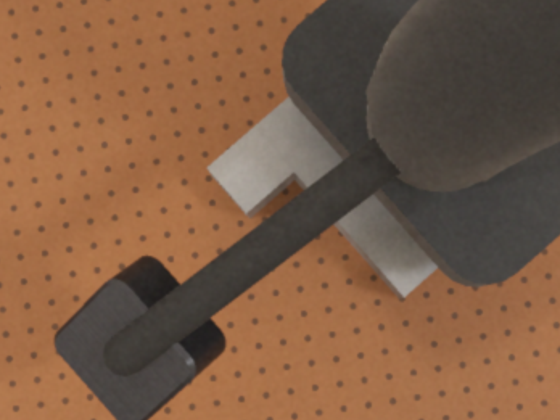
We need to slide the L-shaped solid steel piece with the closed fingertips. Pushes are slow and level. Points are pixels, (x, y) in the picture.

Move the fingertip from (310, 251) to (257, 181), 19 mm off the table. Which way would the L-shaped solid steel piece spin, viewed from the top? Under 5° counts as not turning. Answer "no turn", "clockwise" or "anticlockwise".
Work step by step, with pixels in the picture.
In the picture, it goes mostly up.
The center of mass is at (329, 190).
The push's line passes left of the center of mass.
Pushing up, left of the center of mass, turns it clockwise.
Answer: clockwise
